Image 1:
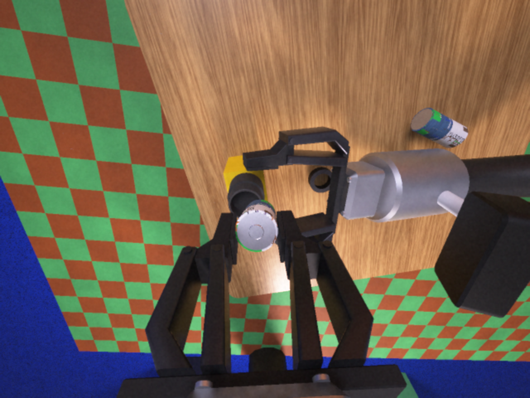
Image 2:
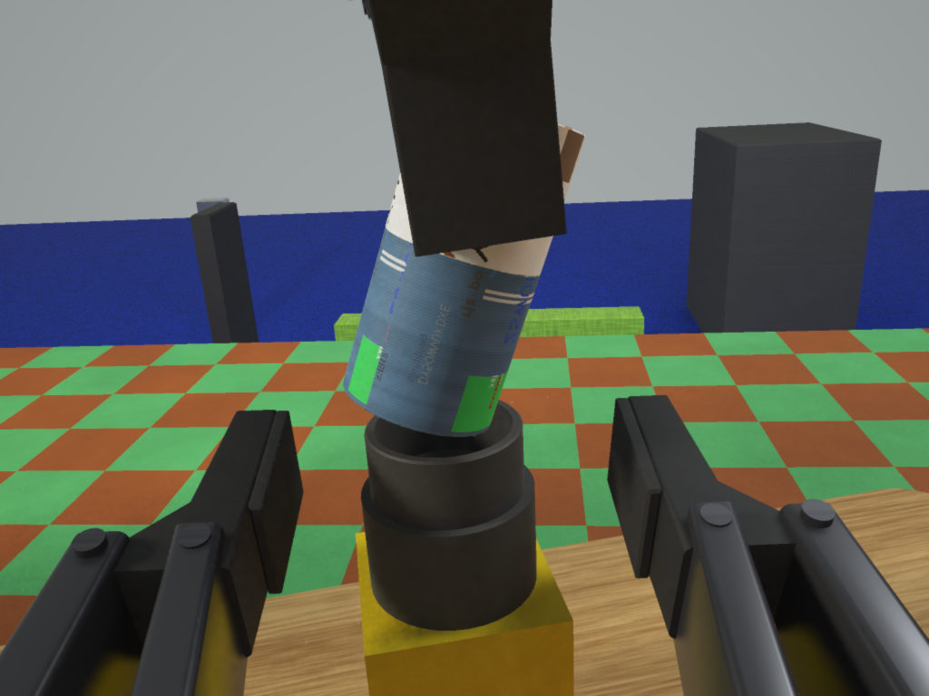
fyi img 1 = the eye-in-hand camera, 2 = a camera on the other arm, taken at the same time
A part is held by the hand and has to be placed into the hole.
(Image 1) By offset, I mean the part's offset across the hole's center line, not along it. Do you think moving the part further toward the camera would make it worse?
No
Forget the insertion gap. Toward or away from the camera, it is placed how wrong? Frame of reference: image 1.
Too far away from the camera
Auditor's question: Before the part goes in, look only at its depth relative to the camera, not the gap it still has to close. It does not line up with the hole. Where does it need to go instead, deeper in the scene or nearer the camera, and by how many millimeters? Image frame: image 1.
Nearer the camera, 4 mm
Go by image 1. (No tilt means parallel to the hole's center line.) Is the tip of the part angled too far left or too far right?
Too far right
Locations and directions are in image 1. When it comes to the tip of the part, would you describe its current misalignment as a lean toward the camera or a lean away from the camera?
Away
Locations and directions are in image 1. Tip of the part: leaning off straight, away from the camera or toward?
Away
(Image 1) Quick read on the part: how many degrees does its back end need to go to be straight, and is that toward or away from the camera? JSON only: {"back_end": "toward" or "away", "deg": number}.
{"back_end": "away", "deg": 20}
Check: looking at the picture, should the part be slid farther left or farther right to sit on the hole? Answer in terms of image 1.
Farther left
